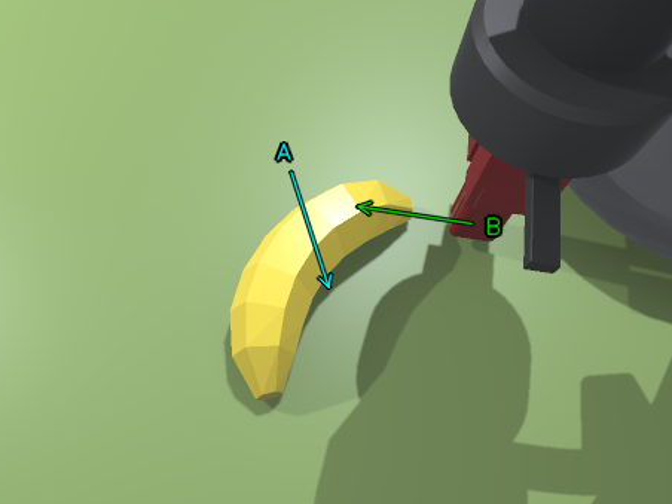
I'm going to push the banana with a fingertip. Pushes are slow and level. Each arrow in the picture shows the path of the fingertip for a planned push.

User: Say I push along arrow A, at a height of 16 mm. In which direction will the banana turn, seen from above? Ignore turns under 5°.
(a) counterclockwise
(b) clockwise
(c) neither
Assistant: b
